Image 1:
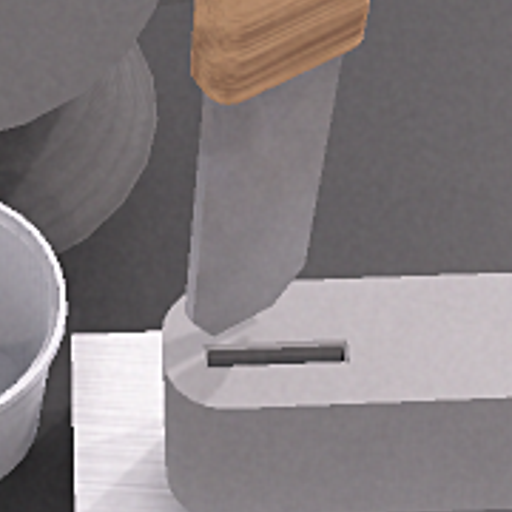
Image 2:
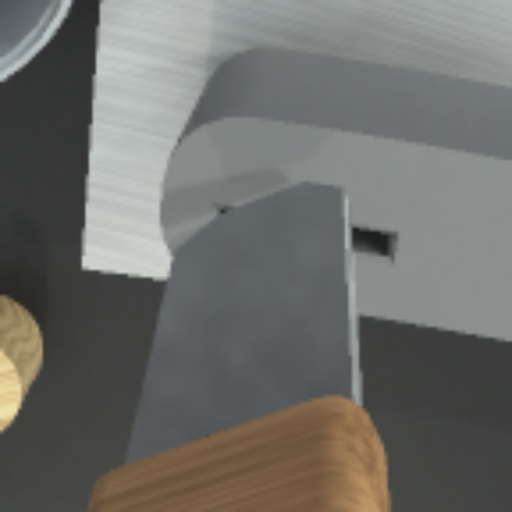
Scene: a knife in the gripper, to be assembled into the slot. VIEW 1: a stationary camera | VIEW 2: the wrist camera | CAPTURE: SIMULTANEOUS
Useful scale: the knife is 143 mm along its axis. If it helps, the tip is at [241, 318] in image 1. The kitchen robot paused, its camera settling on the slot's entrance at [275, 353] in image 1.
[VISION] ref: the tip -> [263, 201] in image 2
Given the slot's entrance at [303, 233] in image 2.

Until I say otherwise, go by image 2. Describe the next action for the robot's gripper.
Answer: Swing the knife's rear end 3 deg to the left, pivoting on its tip. Roll it 30 deg clockwise, as seen from its rear end. Move the knife 5.3 mm to the right and 4.1 mm away from the viewer. Then slide it straight in.
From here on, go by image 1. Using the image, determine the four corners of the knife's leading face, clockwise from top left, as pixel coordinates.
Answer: [209, 331], [268, 301], [272, 306], [213, 336]
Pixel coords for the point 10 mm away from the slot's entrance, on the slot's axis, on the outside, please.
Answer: [278, 316]
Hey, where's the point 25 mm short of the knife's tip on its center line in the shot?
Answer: [254, 219]
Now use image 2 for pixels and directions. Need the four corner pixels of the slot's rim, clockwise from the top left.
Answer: [217, 208], [392, 235], [388, 258], [214, 231]
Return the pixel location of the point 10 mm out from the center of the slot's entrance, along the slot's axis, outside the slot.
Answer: [298, 264]
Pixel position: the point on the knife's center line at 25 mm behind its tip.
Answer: [254, 291]
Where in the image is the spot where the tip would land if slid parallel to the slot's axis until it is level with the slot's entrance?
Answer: [265, 192]
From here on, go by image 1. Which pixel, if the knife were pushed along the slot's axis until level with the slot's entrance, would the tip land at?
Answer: [240, 331]
